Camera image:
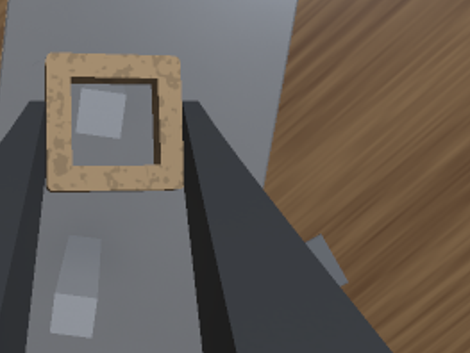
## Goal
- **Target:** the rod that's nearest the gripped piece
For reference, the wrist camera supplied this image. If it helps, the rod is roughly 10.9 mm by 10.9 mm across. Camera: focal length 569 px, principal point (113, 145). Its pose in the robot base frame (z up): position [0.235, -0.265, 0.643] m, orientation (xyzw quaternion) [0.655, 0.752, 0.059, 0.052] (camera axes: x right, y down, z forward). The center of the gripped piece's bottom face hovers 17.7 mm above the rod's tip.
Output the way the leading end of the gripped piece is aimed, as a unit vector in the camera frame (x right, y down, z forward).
[-0.18, 0.14, 0.97]

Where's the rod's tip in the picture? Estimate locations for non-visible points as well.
(100, 113)

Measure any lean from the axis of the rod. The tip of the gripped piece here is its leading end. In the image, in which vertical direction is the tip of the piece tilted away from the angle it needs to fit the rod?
Down

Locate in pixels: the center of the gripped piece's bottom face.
(111, 125)

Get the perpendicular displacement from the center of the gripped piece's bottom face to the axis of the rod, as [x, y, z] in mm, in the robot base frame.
[-0.4, -2.7, 0.0]

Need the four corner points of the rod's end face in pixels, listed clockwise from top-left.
(81, 88), (126, 94), (120, 138), (75, 132)

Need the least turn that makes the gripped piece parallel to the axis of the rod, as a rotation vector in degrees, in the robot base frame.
[8, 18, 0]

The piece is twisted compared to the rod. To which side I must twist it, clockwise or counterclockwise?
Clockwise

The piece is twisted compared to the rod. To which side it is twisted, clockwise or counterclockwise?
Counterclockwise

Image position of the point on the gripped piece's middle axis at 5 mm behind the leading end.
(115, 121)

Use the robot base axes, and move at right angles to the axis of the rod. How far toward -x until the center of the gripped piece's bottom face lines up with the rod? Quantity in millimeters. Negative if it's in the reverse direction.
0.4

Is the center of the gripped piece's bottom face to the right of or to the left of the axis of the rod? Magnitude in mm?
Right, 2.6 mm

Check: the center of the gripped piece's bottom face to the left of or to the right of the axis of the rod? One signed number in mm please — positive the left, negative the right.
-2.6

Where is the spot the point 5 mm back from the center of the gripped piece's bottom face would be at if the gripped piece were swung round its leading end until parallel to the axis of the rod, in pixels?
(111, 128)

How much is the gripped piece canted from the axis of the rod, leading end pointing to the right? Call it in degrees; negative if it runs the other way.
-10.2

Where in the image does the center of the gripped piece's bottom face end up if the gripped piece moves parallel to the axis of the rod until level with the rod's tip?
(111, 116)

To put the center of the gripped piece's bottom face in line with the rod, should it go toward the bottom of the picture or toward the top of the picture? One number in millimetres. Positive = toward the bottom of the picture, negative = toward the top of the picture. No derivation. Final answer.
-0.8

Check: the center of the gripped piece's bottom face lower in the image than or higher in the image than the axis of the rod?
Lower

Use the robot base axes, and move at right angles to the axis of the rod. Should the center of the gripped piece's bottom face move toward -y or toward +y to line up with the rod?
-y

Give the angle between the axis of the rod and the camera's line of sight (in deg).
6.0°

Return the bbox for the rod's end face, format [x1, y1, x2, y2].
[75, 88, 126, 138]
